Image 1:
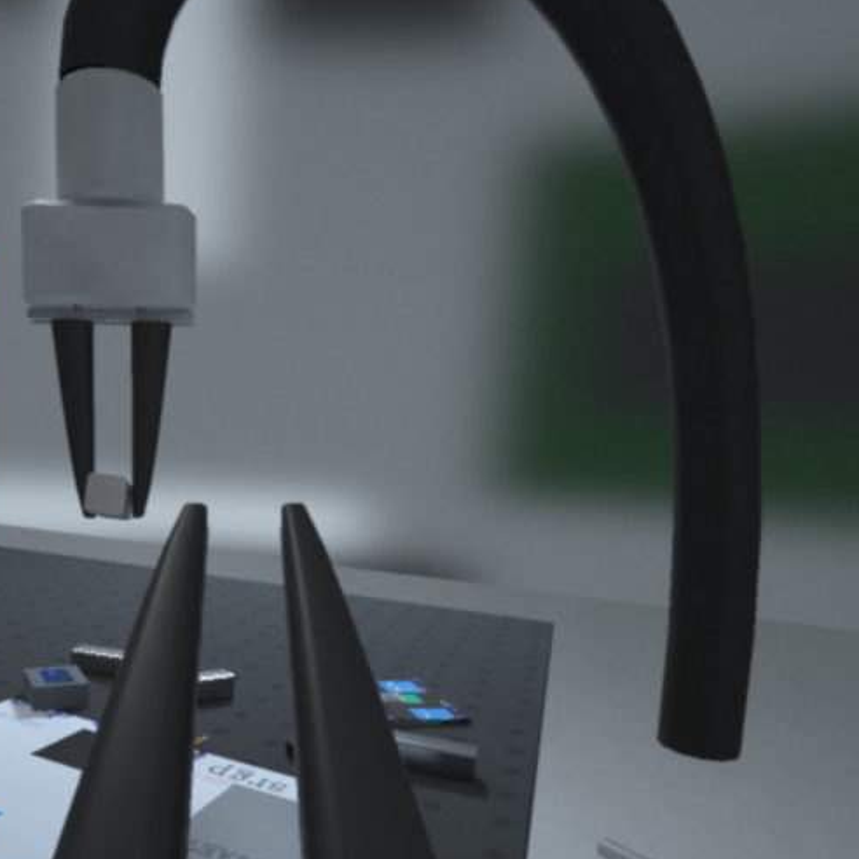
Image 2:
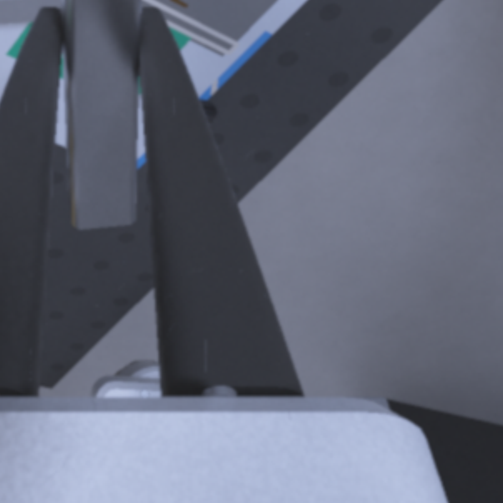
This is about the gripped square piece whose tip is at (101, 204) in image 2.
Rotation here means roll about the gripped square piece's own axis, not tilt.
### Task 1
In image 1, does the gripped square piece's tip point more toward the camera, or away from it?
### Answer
toward

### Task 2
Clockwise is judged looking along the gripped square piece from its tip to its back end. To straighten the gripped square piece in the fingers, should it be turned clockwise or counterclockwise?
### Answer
counterclockwise
